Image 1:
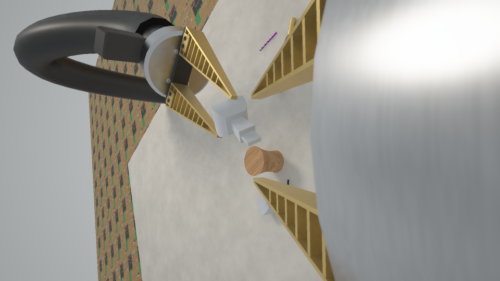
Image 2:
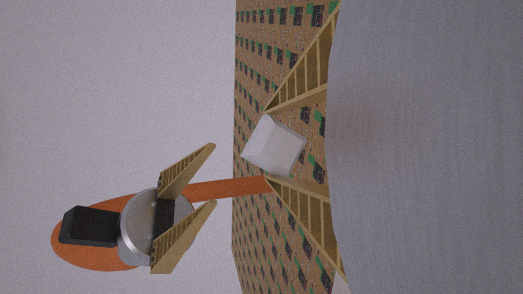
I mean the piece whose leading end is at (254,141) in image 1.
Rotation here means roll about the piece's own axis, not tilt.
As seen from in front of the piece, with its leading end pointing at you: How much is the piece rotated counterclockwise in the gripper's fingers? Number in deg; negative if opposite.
31
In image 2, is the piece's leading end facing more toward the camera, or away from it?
away
